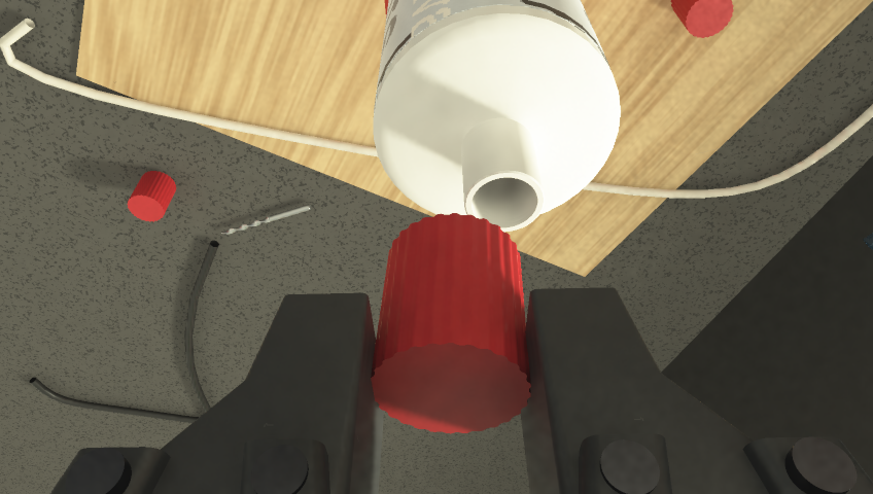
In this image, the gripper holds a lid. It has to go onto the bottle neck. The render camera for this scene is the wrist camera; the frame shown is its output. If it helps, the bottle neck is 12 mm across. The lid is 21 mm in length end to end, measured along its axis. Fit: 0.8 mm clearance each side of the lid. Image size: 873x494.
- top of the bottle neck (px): (504, 203)
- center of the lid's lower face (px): (453, 263)
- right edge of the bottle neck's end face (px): (545, 200)
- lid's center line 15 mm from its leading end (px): (451, 351)
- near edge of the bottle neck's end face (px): (503, 171)
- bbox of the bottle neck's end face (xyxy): [464, 171, 545, 232]
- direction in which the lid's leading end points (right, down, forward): [0.05, -0.68, 0.73]
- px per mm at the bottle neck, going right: 6.8
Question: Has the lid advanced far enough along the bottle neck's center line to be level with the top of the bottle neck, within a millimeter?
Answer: no
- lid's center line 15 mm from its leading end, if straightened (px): (457, 352)
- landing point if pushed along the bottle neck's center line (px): (452, 214)
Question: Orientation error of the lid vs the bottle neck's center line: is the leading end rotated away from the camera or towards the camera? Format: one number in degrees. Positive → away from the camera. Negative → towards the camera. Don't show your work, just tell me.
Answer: 1
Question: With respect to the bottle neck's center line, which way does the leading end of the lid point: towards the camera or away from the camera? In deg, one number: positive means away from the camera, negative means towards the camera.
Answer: 1
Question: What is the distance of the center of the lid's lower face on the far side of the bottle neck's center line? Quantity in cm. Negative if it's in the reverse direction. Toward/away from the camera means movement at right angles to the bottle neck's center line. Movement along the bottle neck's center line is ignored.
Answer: 0.13
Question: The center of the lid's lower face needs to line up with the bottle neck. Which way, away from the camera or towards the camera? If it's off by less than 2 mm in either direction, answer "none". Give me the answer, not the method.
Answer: none
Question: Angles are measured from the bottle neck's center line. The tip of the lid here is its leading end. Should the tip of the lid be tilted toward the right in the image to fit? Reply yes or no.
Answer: no
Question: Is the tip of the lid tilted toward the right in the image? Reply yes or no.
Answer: yes
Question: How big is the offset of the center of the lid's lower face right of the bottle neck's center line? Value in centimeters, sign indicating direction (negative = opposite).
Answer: -0.79
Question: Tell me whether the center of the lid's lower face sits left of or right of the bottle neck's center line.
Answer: left
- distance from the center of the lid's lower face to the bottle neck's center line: 0.80 cm
